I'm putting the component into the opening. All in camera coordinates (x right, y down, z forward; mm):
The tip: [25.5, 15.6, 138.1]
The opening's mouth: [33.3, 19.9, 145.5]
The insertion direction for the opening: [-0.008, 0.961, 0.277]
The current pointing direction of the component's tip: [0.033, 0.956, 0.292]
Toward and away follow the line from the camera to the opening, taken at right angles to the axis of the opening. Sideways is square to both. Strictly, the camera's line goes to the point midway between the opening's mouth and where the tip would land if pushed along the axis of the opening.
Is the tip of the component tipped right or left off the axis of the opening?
Right
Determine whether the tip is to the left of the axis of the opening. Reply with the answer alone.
Yes
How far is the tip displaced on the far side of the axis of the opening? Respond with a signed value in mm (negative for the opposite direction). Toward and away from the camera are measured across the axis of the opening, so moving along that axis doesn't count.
-7.5
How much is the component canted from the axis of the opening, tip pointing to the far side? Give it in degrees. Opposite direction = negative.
1
